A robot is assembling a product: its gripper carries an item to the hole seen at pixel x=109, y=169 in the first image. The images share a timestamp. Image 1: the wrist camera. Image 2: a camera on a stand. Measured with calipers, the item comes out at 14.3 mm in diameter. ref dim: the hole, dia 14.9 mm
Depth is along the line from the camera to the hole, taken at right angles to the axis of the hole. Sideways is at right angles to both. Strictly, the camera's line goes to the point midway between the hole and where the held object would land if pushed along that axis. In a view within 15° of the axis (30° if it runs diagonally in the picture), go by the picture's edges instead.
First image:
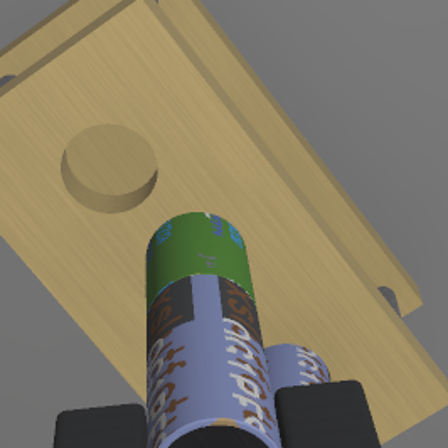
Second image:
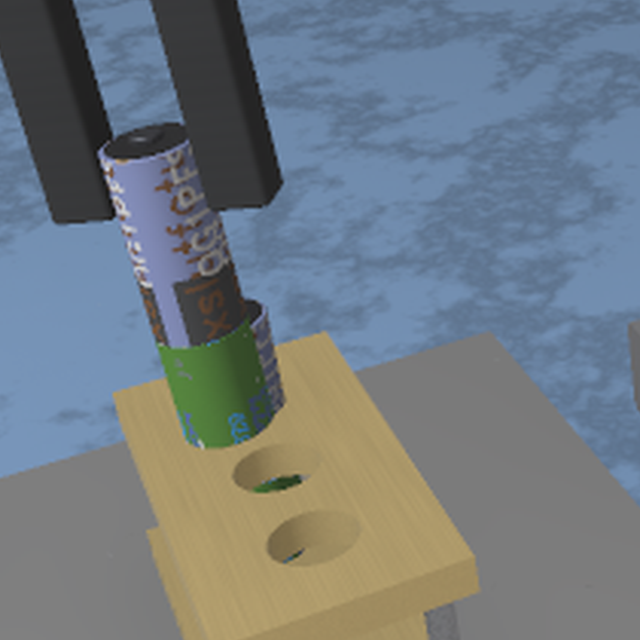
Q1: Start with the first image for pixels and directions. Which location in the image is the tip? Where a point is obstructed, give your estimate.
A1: (196, 257)
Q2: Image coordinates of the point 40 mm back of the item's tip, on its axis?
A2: (211, 423)
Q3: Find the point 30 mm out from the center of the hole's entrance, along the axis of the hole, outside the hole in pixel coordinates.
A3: (89, 261)
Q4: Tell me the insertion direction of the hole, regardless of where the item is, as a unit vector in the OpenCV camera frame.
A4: [0.01, -0.31, 0.95]
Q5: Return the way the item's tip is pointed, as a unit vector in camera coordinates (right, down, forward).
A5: [-0.05, -0.30, 0.95]
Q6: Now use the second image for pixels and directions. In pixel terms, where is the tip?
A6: (230, 425)
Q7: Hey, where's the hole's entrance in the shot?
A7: (313, 537)
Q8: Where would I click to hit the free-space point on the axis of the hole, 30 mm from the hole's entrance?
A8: (281, 376)
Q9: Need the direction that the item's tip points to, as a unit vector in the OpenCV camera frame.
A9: [0.12, 0.90, 0.42]
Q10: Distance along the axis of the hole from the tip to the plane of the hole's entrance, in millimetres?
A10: 16.8 mm
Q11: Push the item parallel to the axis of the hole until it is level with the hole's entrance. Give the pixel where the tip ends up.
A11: (248, 511)
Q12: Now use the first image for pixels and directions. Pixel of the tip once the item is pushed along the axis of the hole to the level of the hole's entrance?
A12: (198, 206)
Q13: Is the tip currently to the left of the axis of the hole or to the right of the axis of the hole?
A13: right
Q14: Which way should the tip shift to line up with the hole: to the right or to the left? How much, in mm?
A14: left, 14.2 mm
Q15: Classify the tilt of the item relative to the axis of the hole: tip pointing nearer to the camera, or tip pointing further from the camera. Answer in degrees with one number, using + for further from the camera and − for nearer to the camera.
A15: 0.9
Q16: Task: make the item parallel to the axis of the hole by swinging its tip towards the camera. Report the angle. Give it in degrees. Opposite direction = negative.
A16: 0.9
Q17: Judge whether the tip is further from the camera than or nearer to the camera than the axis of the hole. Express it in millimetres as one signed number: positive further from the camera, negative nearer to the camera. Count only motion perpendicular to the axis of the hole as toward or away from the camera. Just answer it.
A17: 4.4
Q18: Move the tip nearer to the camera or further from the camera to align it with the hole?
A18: nearer
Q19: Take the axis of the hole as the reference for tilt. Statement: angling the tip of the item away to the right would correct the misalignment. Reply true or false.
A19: true
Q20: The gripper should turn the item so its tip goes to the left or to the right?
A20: So the tip goes to the right.
